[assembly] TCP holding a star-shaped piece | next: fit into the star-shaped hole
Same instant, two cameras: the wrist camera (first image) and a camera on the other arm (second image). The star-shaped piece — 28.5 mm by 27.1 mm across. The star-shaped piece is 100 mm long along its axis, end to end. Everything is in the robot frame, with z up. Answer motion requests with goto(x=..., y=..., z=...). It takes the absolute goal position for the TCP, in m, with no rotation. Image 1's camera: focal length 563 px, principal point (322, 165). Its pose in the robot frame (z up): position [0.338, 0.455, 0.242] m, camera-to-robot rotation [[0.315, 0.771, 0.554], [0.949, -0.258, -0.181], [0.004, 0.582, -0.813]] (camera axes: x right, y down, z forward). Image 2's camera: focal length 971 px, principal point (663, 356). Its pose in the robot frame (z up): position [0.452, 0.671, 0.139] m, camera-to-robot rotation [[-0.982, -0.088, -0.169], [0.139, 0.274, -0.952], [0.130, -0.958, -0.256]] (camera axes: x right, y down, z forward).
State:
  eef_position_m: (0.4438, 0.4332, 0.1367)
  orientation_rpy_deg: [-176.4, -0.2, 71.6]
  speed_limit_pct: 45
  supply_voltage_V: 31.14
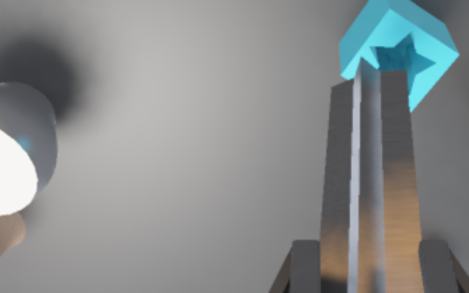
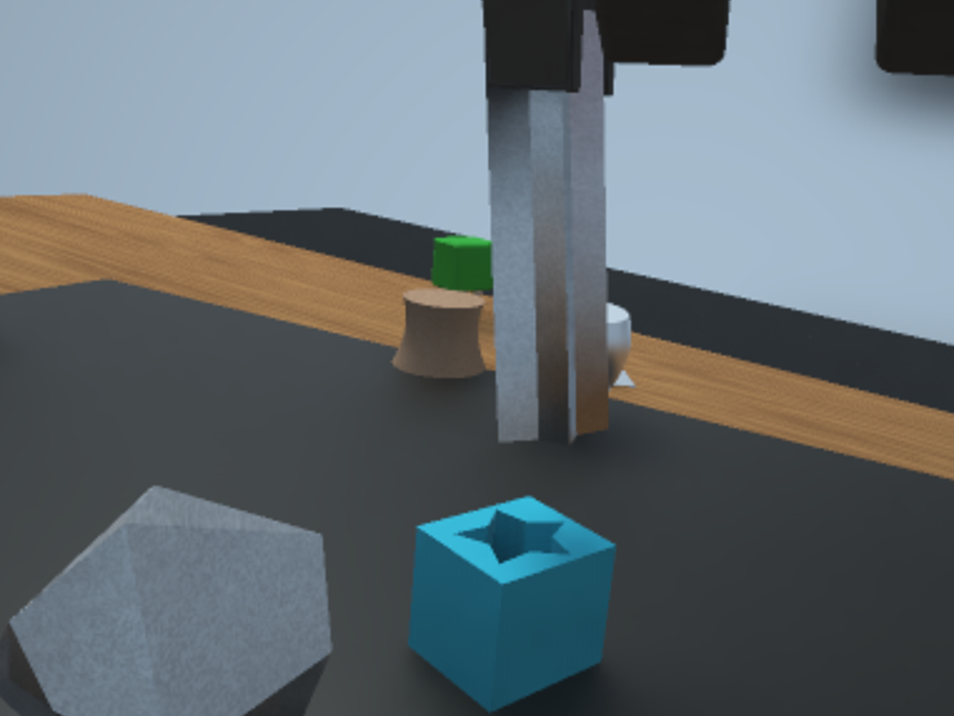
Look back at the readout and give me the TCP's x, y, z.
(0.4438, 0.4332, 0.1367)
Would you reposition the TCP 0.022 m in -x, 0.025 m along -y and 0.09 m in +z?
goto(x=0.4218, y=0.4082, z=0.2267)
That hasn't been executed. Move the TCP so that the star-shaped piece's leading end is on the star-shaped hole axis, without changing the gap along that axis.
goto(x=0.4494, y=0.4453, z=0.1367)
